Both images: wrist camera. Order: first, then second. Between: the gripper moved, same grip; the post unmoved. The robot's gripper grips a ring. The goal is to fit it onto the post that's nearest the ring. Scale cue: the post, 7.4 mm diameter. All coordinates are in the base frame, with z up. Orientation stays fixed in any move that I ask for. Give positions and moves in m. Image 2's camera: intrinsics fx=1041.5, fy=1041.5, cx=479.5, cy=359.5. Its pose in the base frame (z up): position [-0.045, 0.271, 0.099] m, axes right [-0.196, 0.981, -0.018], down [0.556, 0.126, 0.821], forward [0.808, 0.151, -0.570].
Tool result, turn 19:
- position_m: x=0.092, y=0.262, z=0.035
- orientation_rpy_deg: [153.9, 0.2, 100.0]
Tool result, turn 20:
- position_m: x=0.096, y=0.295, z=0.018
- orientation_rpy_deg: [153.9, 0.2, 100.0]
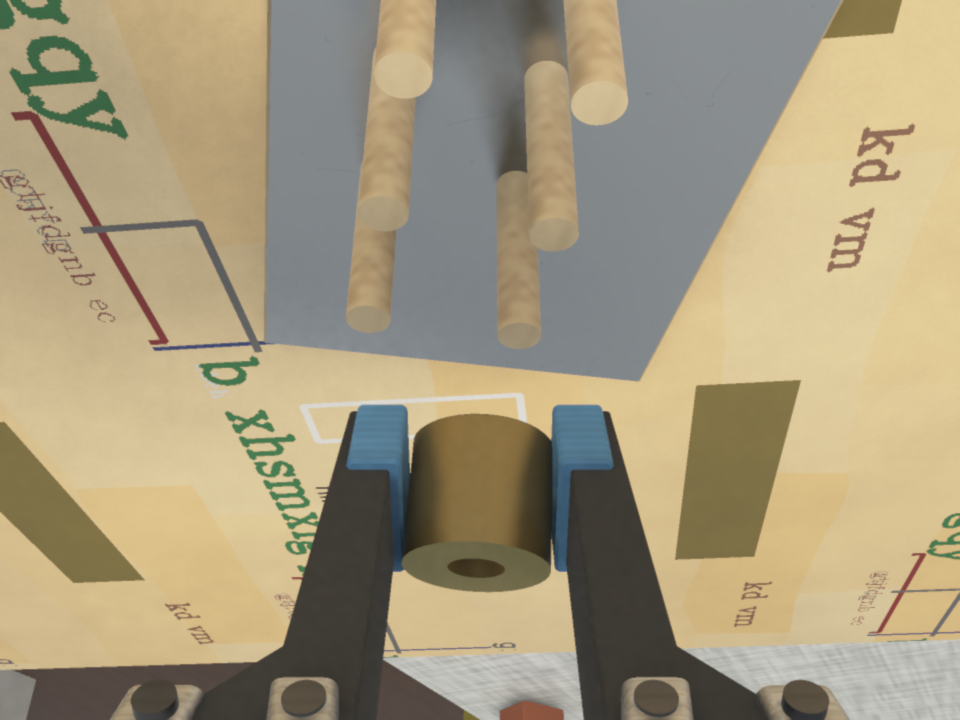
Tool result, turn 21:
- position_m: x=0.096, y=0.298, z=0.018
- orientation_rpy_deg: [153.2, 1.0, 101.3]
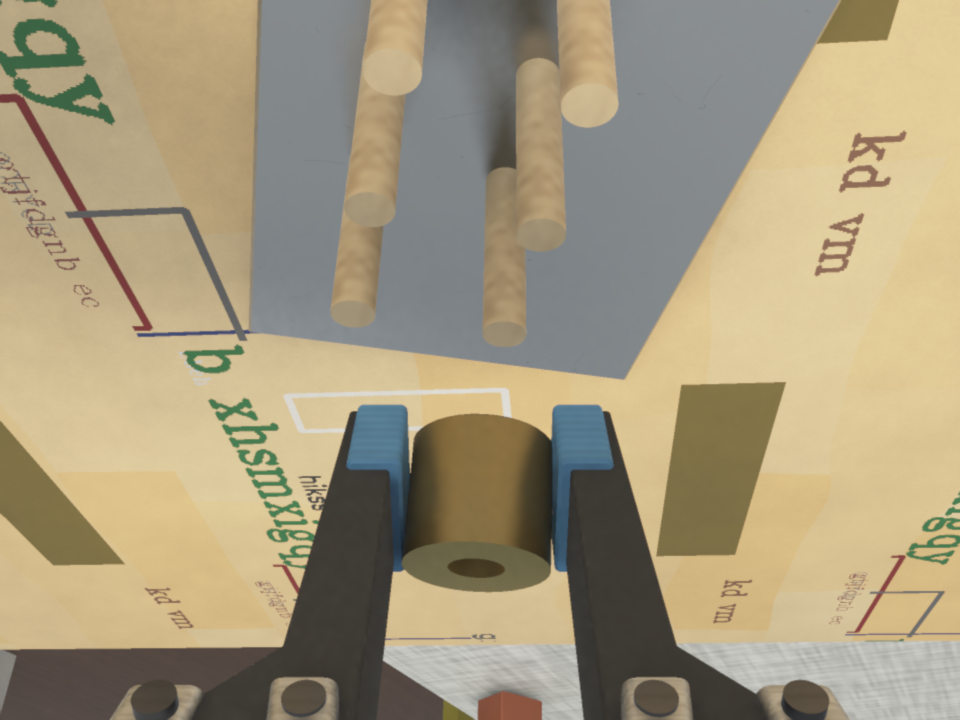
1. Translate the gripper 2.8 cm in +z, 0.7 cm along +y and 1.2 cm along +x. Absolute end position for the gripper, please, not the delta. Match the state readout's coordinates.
x=0.108, y=0.305, z=0.046
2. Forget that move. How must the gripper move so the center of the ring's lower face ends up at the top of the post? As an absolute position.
x=0.097, y=0.301, z=-0.004
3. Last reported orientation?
[153.2, 1.0, 101.3]
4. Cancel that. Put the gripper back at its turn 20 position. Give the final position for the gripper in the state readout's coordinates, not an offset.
x=0.096, y=0.295, z=0.018
